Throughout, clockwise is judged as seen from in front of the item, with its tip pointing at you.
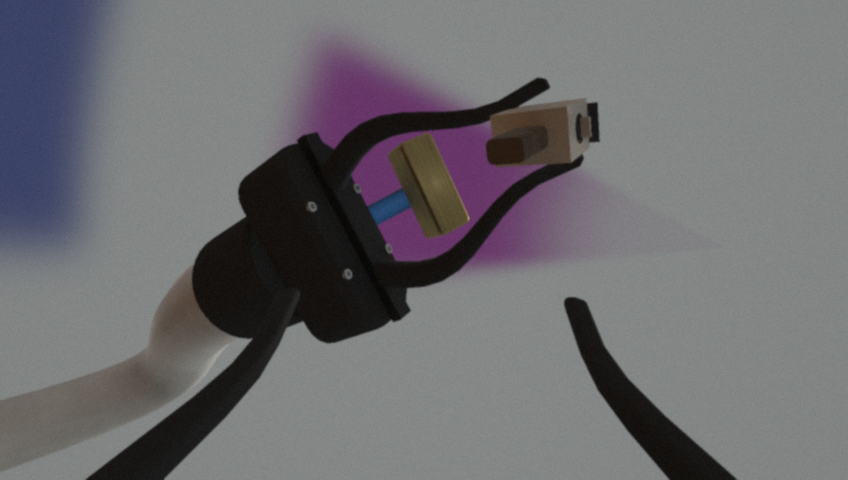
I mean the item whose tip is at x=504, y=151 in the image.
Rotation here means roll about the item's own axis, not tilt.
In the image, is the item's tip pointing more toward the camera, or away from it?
Toward
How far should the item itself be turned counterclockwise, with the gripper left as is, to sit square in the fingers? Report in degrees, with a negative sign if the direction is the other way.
21
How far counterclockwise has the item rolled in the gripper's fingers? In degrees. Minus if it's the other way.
-21
